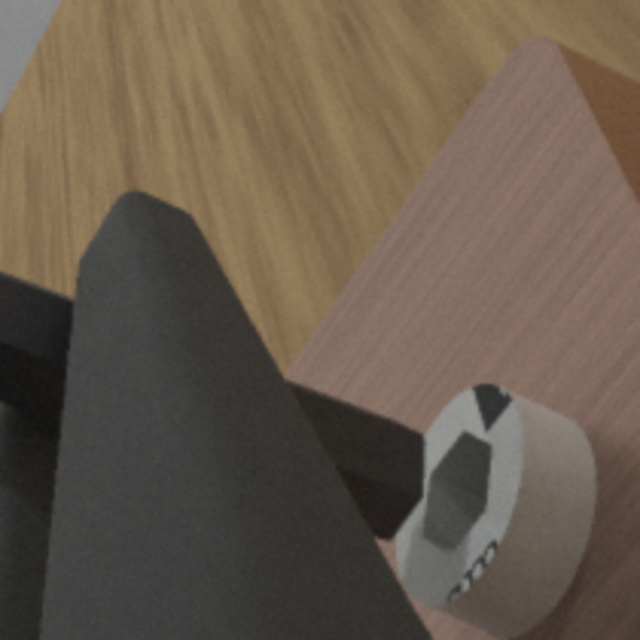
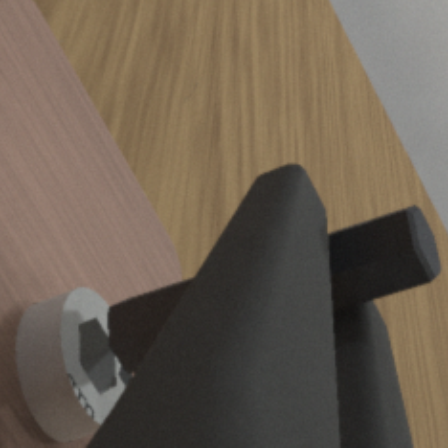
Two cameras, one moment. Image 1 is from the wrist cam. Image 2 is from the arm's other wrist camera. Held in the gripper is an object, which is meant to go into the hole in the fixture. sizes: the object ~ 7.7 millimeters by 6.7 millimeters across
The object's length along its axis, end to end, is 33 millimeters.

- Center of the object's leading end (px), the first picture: (398, 482)
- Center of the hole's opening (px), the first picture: (456, 491)
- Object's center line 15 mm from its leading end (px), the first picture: (184, 403)
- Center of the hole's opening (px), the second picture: (97, 355)
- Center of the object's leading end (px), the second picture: (123, 336)
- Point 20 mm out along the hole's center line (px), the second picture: (276, 292)
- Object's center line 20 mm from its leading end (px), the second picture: (302, 280)
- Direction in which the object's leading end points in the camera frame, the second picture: [-0.89, 0.36, 0.27]
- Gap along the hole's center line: 3.6 mm
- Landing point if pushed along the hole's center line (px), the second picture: (92, 347)
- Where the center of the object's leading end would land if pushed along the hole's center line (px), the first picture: (447, 504)

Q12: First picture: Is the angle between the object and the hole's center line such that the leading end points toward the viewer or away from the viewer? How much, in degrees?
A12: 3.4 degrees away

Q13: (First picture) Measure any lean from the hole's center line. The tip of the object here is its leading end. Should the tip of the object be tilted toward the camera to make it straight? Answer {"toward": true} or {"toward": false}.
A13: {"toward": true}

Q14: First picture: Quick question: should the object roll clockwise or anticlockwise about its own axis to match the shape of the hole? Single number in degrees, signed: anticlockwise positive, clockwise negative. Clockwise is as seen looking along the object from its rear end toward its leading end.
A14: -1.2

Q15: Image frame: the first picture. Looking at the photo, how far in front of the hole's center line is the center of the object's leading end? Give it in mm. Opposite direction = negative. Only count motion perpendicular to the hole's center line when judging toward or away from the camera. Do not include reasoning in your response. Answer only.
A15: -0.5

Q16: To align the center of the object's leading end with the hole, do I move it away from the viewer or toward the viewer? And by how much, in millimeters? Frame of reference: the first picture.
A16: 0.5 mm toward

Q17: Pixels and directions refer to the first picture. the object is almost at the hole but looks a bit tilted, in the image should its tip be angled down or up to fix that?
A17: its tip should be angled down.

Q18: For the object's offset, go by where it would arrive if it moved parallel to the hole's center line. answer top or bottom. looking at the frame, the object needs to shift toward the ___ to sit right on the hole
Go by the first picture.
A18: top

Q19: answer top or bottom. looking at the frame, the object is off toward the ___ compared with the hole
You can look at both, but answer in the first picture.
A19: bottom

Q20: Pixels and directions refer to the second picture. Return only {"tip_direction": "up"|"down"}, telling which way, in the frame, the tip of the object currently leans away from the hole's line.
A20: {"tip_direction": "up"}
